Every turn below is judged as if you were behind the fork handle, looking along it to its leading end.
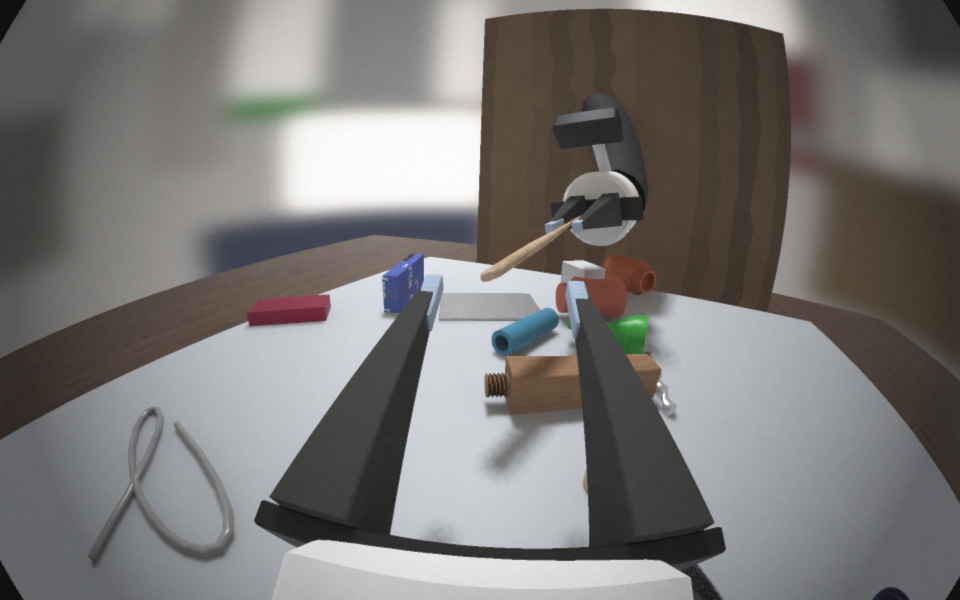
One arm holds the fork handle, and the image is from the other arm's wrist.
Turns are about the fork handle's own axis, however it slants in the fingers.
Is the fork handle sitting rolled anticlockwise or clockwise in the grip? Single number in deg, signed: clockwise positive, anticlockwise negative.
19
